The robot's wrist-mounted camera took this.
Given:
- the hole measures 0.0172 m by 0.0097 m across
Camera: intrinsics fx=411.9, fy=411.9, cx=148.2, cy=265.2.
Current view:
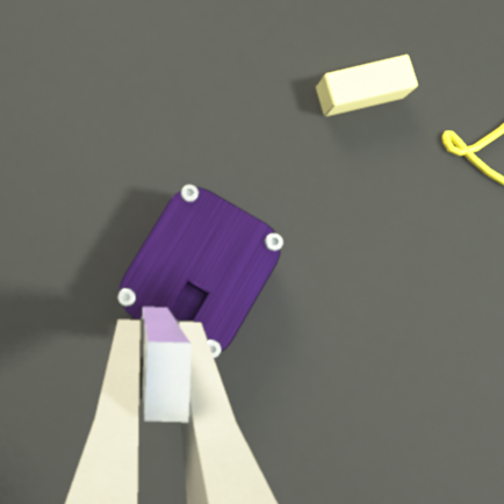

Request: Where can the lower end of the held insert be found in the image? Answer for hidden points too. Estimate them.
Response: (154,329)

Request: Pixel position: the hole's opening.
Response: (187,305)

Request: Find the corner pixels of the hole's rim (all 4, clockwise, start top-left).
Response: (188,280), (209,293), (187,331), (165,318)

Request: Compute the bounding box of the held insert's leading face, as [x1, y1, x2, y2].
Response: [141, 307, 167, 351]

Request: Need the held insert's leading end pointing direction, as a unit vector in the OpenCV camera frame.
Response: [-0.03, -0.01, 1.00]

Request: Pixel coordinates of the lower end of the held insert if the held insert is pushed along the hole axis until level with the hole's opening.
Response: (154,329)

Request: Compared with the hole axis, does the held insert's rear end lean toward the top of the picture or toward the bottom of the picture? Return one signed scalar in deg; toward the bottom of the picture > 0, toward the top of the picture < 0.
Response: 6

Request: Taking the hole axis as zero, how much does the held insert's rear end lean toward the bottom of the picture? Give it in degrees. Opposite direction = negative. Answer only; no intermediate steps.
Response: 6

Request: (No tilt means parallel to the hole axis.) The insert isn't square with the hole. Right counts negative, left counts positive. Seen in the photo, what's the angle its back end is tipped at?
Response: -3°

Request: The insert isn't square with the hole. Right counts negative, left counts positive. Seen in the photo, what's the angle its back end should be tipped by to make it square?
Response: 3°

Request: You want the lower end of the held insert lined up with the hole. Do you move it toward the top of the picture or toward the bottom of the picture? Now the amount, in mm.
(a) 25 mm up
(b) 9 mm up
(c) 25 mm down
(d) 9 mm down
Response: b

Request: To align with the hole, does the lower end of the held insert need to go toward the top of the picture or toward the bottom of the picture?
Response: up

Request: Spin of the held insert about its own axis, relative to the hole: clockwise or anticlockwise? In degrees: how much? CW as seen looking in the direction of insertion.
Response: anticlockwise, 29 degrees

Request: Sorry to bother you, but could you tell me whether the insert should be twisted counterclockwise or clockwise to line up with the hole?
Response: Clockwise
